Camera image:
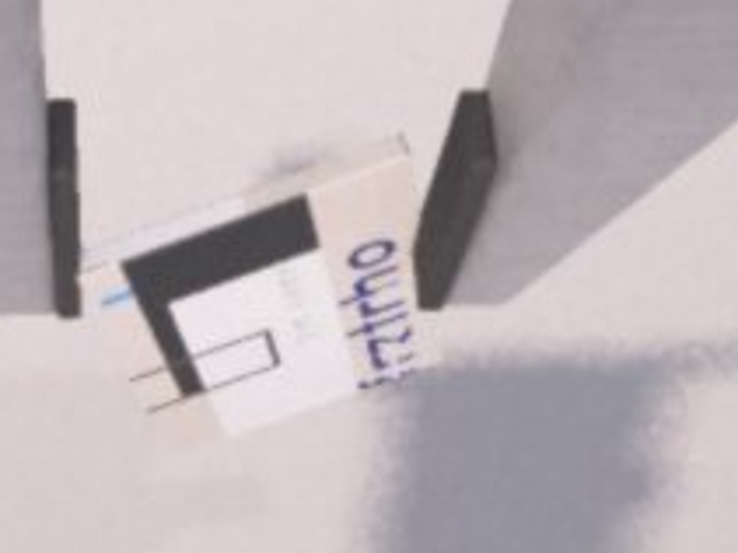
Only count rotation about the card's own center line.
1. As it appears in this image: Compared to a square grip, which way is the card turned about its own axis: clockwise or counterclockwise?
counterclockwise

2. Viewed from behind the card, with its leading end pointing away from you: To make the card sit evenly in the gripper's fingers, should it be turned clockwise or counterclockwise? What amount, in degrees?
14 degrees clockwise
